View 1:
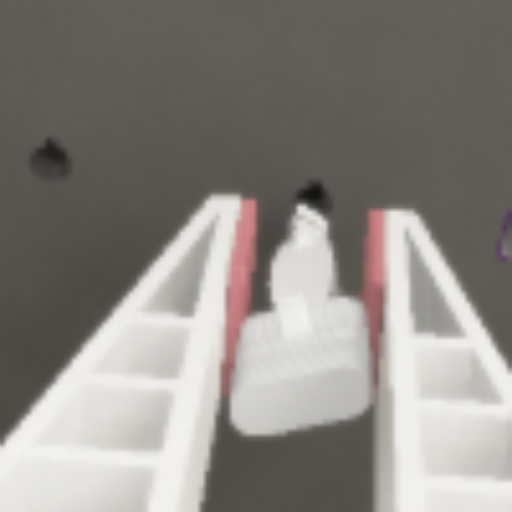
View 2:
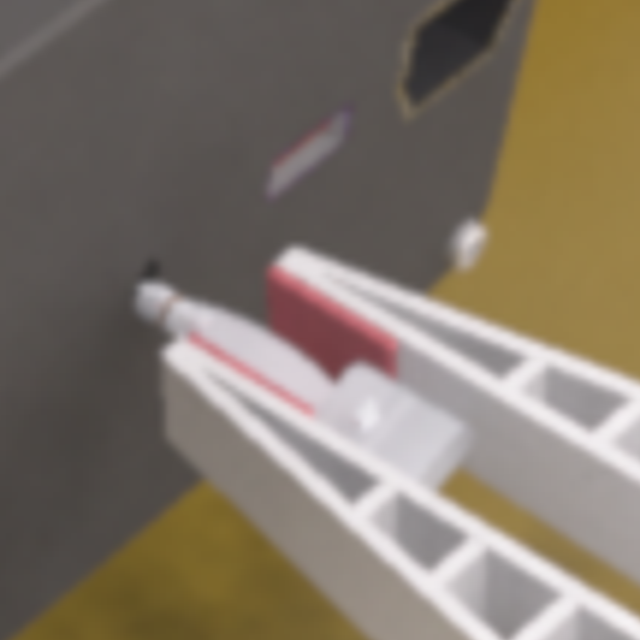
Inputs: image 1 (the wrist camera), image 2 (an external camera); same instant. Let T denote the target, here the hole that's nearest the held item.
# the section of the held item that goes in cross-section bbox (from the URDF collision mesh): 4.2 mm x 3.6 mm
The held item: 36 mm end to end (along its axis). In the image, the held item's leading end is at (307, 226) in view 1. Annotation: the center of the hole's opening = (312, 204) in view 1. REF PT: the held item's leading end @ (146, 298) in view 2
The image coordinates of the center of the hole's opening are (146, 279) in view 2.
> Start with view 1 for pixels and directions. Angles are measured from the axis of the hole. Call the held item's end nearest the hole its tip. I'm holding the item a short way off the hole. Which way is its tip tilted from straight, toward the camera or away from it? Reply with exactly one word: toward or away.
away
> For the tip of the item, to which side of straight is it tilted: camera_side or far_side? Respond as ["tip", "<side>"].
["tip", "far_side"]
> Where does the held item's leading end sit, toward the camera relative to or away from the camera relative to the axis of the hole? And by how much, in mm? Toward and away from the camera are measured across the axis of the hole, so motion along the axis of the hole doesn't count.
away, 2.2 mm
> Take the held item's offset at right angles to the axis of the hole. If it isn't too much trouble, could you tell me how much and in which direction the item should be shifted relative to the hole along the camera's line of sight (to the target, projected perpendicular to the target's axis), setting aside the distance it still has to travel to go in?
2.2 mm toward the camera
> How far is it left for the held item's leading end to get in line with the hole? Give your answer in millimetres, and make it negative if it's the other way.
-0.6
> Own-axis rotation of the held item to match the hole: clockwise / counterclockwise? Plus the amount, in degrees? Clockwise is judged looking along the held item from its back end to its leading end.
Hard to tell from this view: somewhere between 29° clockwise and 3° counterclockwise. I'd look again from closer, or from another side.
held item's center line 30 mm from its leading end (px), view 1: (302, 366)
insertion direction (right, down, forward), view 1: [-0.05, -0.34, 0.94]
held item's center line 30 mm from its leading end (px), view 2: (385, 443)
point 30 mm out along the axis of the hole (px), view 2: (393, 438)
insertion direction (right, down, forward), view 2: [-0.71, -0.51, 0.49]
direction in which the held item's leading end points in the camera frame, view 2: [-0.67, -0.46, 0.58]
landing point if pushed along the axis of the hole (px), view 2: (143, 296)
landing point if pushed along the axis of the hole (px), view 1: (306, 224)
